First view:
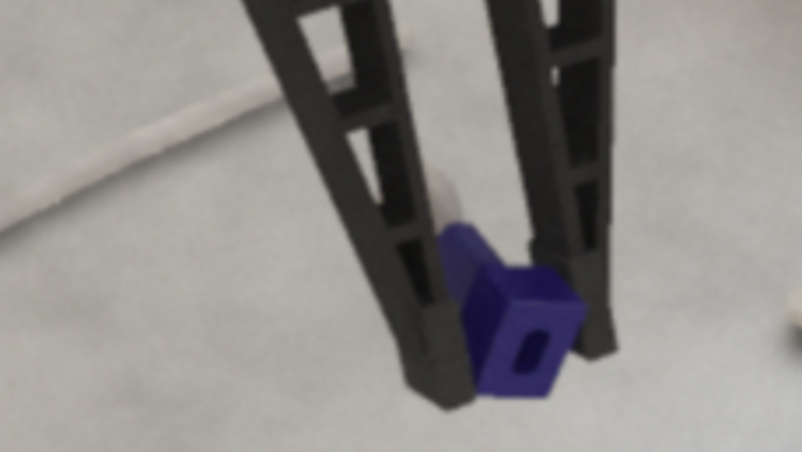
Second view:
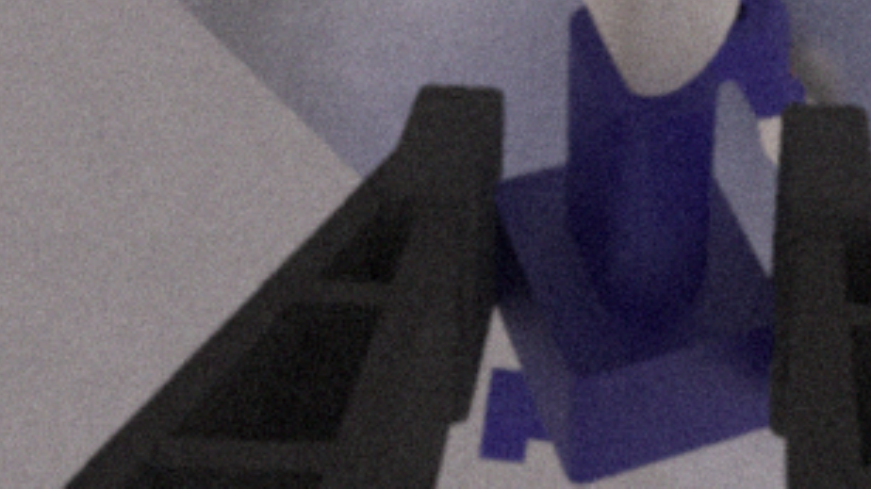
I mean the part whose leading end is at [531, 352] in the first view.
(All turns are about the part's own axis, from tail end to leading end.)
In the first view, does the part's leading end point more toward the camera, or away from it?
toward
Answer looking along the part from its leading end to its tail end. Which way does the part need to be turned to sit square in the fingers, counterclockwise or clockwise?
counterclockwise
